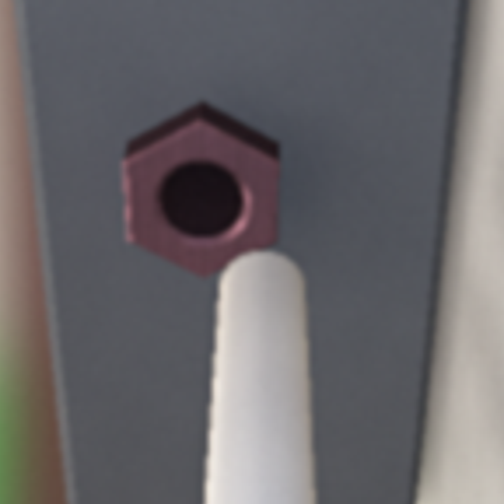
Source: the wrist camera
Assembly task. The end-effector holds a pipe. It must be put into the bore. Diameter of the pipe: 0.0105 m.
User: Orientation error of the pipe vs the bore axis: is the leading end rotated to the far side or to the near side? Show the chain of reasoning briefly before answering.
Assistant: Leading end at [262, 289]
30 mm back along its center line: [261, 431]
If it were straight, that would be at [261, 437]
The difference has a component of 6.1 px to the near side
At about 7.61 px/mm, that's 6.1 / 7.61 = 0.8 mm
Its tail end leans asin(0.8 / 30) = 2° that way, so its leading end points to the far side
Final answer: Far side

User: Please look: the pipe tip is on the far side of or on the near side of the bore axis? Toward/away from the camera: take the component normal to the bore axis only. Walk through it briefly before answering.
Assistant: Leading end at [262, 289], bore at [202, 204]
Gap along the axis ≈ 16.2 mm
Pushed straight in, it lands at [263, 227]
Its miss has a component of 19.7 px to the far side
Scale that way ≈ 6.67 px/mm
Offset = 19.7 / 6.67 = 3.0 mm
Final answer: Far side

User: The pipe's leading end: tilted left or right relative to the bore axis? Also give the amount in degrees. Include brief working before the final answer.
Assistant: Leading end at [262, 289]
30 mm back along its center line: [261, 431]
If it were straight, that would be at [261, 437]
The difference has a component of 0.7 px left
At about 9.59 px/mm, that's 0.7 / 9.59 = 0.1 mm
Its tail end leans asin(0.1 / 30) = 0° that way
Final answer: 0 deg

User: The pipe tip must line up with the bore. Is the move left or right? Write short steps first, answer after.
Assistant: Leading end at [262, 289], bore at [202, 204]
Gap along the axis ≈ 16.2 mm
Pushed straight in, it lands at [263, 227]
Its miss has a component of 62.2 px right
Scale that way ≈ 7.47 px/mm
Offset = 62.2 / 7.47 = 8.3 mm
Final answer: Left
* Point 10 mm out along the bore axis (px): [198, 240]
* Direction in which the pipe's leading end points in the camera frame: [0.01, -0.55, 0.83]
